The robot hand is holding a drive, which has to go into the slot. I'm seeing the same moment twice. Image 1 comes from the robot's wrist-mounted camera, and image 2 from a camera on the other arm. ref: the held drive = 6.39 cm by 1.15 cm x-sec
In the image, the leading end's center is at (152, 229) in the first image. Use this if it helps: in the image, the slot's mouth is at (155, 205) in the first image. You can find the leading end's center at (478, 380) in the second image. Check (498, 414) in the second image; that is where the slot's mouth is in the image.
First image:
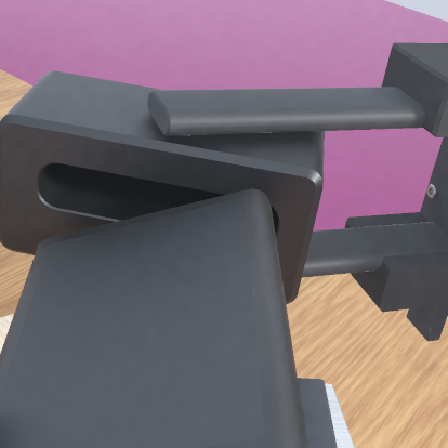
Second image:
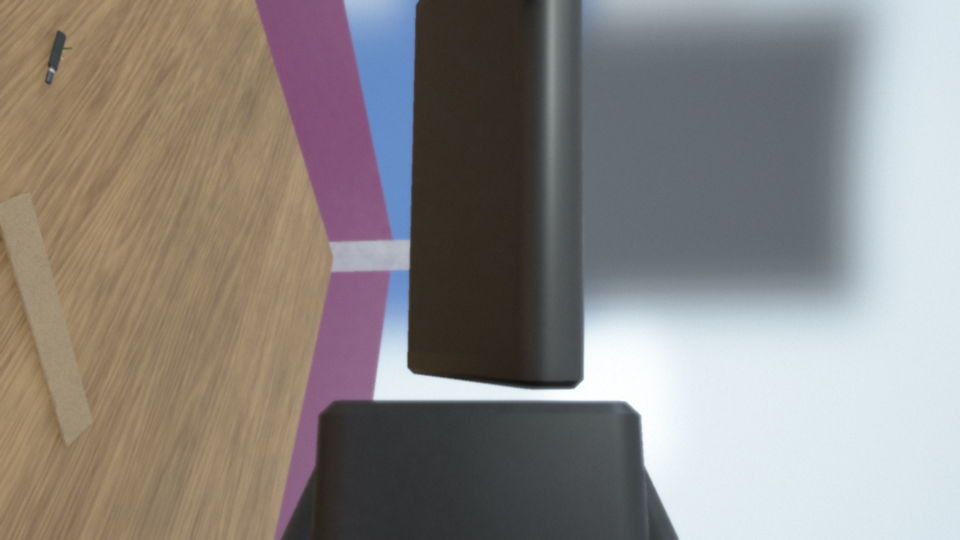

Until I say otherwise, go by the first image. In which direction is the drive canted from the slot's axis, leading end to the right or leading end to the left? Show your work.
Leading end at (152, 229)
50 mm back along its center line: (138, 354)
If it were straight, that would be at (104, 350)
The difference has a component of 32.5 px to the right
At about 4.78 px/mm, that's 32.5 / 4.78 = 6.8 mm
Its rear end leans asin(6.8 / 50) = 8° that way, so its leading end points to the left
Final answer: left

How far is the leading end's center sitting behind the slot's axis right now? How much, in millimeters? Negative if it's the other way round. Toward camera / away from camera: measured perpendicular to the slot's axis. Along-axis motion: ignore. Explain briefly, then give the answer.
The first image: leading end at (152, 229), slot at (155, 205)
The second image: leading end at (478, 380), slot at (498, 414)
Let g be the gap along the axis, d the offset away from the first image's camera, and s the offset to the right in the first image
s ≈ 1.6 mm
In the first image it looks 6.2 mm out along the axis: 0.52 g + 0.85 d - 0.01 s = 6.2
In the second image it looks 6.4 mm out along the axis: 1.0 g - 0.01 d + 0.04 s = 6.4
Solving: g = 6.4 mm, d = 3.4 mm
Final answer: 3.4

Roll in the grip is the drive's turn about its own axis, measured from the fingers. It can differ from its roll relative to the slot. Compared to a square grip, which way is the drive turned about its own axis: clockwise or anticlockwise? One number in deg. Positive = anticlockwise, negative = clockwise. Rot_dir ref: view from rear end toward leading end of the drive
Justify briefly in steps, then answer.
Across its leading end, its midline runs from (45, 255) to (264, 202)
Square in the fingers, that would run from (38, 224) to (266, 235)
So it's rolled about 19° anticlockwise
Final answer: 19

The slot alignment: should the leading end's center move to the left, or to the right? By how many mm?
left, 1.6 mm

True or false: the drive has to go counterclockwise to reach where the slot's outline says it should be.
False.

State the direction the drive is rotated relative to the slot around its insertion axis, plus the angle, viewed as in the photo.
counterclockwise, 23°
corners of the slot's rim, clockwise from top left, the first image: (39, 161), (281, 206), (272, 250), (37, 204)
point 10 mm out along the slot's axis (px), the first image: (147, 224)
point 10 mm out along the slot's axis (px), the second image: (497, 361)
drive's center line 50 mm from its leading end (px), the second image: (481, 128)
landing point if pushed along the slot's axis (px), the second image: (478, 414)
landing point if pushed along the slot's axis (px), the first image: (156, 217)

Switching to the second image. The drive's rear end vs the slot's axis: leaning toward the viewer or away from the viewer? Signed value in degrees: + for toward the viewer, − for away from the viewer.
8

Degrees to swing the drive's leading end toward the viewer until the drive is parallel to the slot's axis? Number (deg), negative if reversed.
8
